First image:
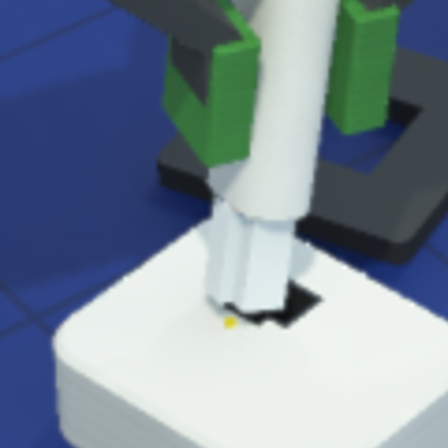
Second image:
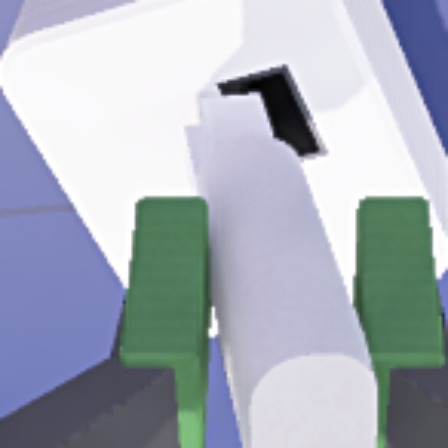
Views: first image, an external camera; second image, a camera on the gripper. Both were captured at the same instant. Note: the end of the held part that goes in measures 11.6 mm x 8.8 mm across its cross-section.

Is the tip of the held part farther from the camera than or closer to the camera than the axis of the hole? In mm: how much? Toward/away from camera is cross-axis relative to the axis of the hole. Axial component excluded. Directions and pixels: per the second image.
1.8 mm farther
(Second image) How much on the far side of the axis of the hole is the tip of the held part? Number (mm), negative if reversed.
1.8
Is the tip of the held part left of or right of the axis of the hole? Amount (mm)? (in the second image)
4.5 mm left
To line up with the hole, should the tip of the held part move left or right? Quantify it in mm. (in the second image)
4.5 mm right
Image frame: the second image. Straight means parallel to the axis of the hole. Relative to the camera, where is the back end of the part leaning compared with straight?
Toward the camera
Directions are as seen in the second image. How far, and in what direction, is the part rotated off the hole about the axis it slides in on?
22 degrees clockwise
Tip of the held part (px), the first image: (244, 293)
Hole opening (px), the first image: (270, 293)
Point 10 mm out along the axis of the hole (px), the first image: (269, 240)
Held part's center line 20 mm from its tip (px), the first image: (261, 166)
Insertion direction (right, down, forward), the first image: [0.02, 0.78, 0.63]
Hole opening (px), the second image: (273, 119)
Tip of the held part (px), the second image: (231, 140)
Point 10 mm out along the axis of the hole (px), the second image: (265, 174)
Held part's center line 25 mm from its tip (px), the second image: (263, 254)
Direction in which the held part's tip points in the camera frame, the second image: [-0.16, -0.49, 0.86]
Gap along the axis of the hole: 2.8 mm
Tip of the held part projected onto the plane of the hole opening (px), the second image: (233, 125)
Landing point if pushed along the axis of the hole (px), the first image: (244, 308)
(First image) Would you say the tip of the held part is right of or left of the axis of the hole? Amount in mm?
3.7 mm left
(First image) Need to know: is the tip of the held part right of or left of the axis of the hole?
Left
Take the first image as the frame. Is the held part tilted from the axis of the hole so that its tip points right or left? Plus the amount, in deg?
8 degrees left
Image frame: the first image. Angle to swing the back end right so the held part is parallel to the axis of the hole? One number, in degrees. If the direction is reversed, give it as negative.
-8
